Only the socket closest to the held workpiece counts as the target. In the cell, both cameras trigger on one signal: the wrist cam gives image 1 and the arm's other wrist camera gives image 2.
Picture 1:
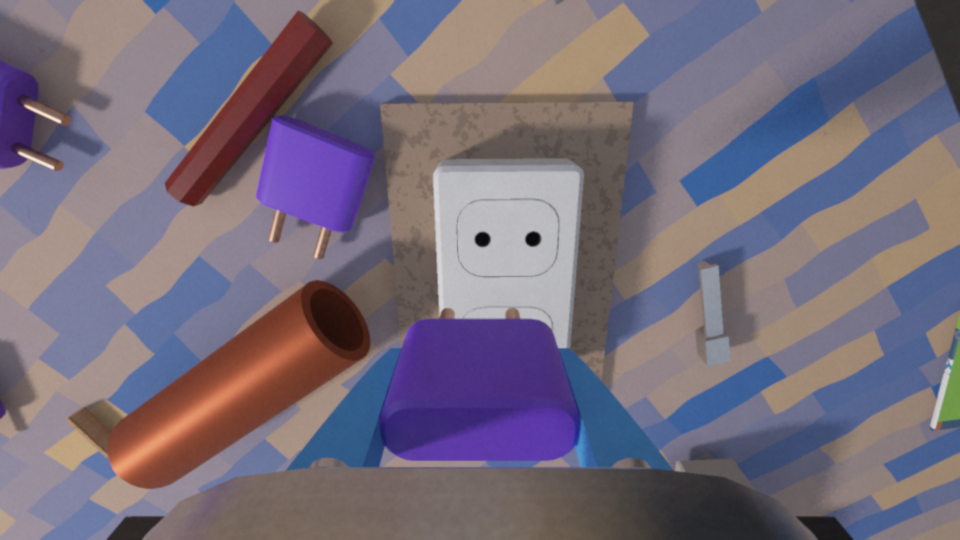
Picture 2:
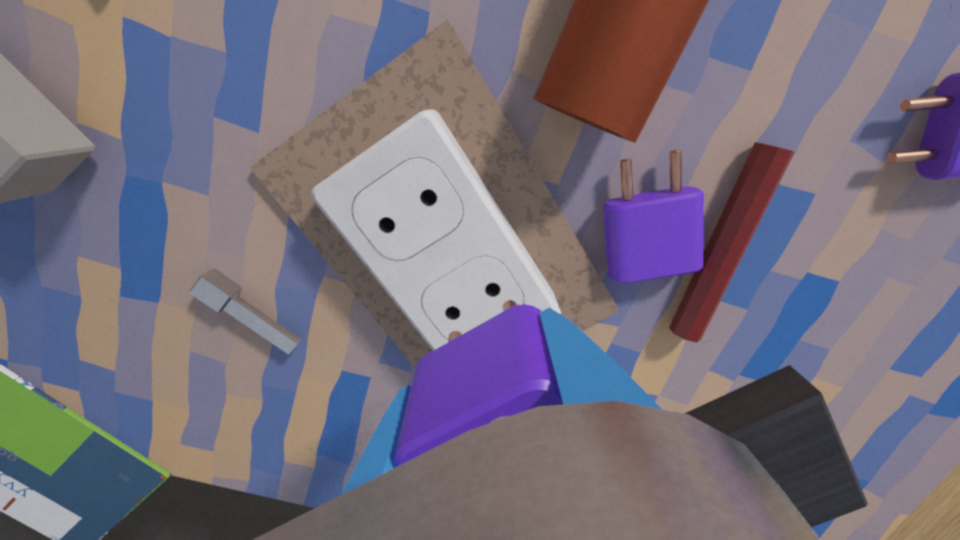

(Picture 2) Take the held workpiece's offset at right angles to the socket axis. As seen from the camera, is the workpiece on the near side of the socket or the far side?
near

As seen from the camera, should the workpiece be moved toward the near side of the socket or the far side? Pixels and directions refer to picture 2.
far

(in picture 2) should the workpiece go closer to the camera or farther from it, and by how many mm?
farther from the camera, 13.8 mm

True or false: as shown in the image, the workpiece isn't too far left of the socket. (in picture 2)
True

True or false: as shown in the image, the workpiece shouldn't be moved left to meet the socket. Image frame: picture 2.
False
